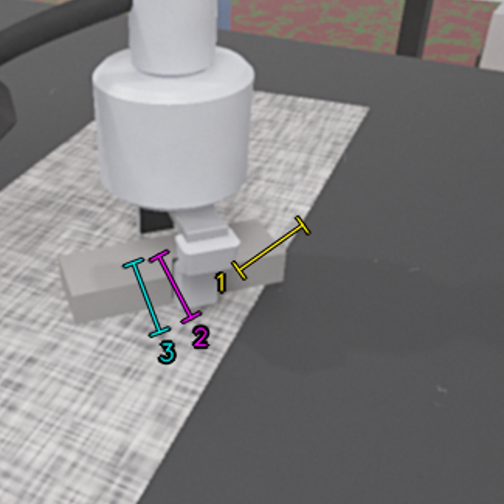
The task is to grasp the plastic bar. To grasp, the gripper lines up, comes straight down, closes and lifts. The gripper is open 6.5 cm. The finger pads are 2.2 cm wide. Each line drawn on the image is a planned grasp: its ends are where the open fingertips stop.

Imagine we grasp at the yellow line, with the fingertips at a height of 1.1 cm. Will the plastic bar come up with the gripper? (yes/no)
no
